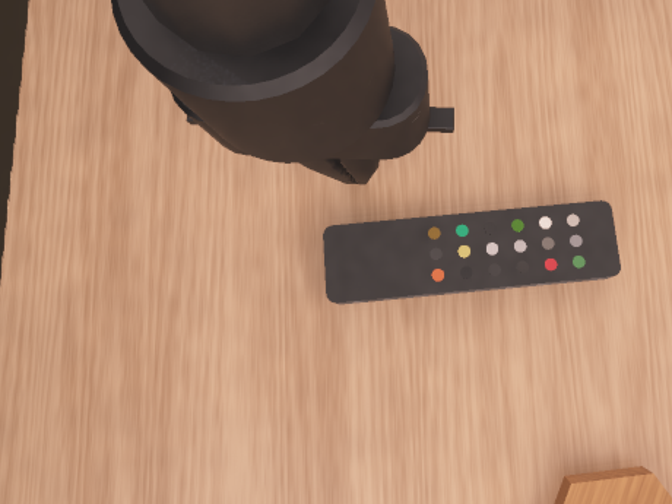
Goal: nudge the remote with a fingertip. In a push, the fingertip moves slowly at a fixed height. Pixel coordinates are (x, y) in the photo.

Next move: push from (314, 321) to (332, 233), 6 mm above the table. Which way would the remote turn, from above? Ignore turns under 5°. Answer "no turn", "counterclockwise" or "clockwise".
clockwise
